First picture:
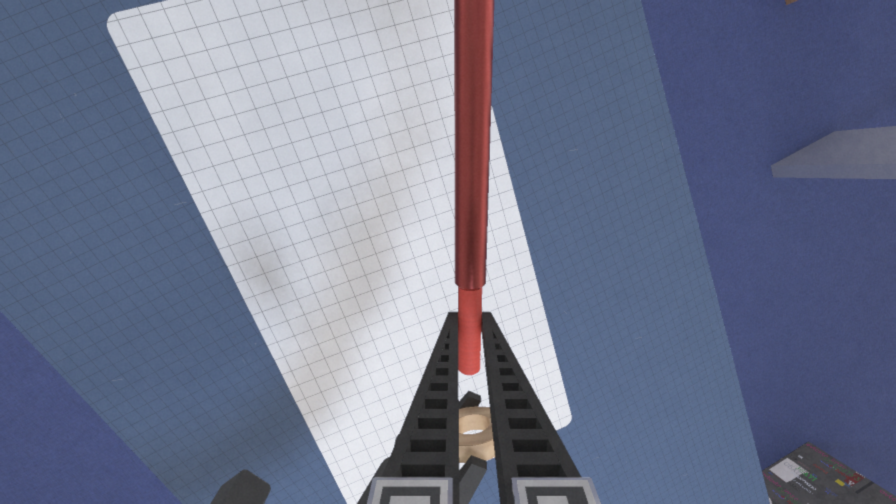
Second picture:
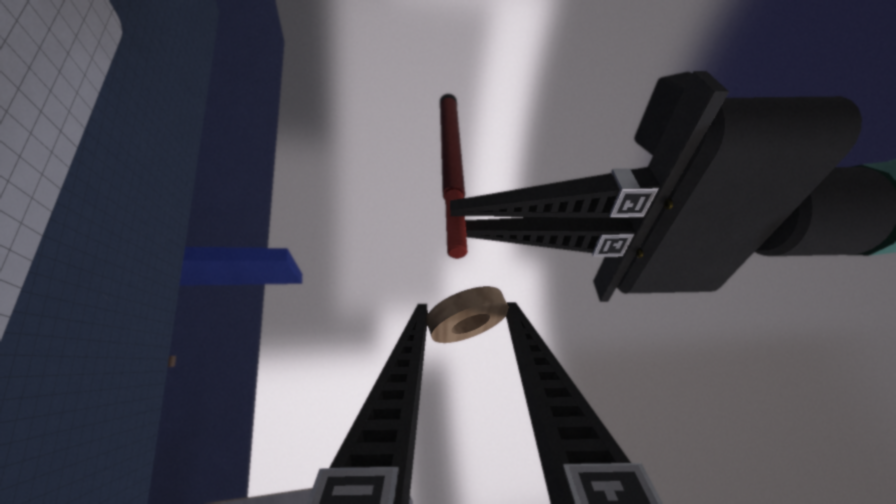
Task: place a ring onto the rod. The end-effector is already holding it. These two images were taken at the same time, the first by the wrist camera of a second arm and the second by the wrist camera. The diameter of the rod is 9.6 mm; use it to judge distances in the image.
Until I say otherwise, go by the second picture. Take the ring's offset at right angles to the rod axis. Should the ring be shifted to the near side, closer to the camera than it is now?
Yes
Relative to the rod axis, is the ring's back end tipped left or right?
Right
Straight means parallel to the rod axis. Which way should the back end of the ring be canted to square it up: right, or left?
It should be canted left.
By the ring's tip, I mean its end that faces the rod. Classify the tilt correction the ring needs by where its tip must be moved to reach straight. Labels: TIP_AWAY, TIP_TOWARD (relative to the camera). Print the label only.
TIP_AWAY
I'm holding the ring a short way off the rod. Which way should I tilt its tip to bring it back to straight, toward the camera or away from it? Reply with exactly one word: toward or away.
away
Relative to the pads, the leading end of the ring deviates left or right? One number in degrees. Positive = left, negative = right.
18.5
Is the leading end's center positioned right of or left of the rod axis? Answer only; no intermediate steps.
Right
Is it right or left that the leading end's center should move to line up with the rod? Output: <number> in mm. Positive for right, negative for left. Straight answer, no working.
-1.5
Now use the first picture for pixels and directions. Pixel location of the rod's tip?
(469, 369)
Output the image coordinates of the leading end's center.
(471, 423)
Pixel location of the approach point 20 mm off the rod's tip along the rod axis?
(468, 406)
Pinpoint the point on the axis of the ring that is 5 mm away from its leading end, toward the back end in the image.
(473, 434)
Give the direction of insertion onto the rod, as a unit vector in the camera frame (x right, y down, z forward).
[0.00, -0.94, -0.34]
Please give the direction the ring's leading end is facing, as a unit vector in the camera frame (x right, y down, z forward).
[-0.13, -0.99, -0.05]
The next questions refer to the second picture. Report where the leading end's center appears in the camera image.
(464, 307)
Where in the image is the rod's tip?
(457, 253)
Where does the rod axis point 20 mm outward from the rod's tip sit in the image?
(459, 289)
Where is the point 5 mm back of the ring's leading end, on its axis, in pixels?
(468, 318)
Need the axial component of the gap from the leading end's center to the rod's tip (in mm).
28.3 mm
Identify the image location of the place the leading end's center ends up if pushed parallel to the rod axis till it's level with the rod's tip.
(460, 255)
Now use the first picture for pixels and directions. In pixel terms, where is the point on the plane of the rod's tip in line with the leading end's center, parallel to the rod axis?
(472, 372)
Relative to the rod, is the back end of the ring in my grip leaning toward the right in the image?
Yes
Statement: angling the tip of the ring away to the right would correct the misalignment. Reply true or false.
true
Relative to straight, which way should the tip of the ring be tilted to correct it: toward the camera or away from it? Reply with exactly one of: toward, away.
toward
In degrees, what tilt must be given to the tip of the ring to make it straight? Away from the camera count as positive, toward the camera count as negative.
-16.6°
